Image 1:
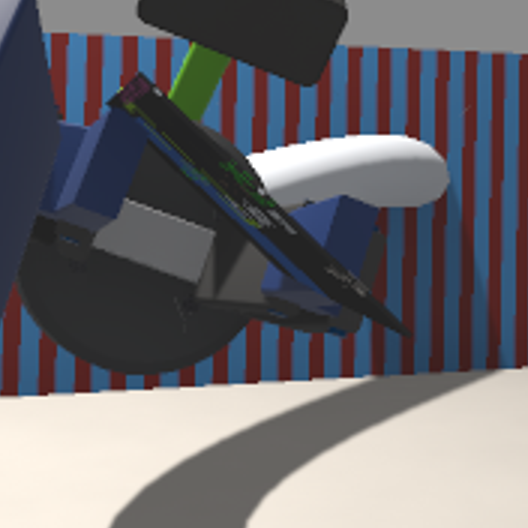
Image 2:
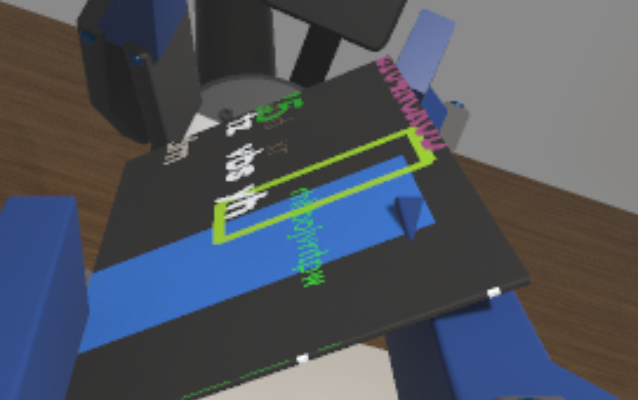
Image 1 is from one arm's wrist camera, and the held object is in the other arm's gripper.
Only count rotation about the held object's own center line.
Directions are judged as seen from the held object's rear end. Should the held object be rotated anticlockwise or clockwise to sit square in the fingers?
clockwise

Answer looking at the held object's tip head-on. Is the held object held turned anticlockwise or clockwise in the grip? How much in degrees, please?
22.8° clockwise
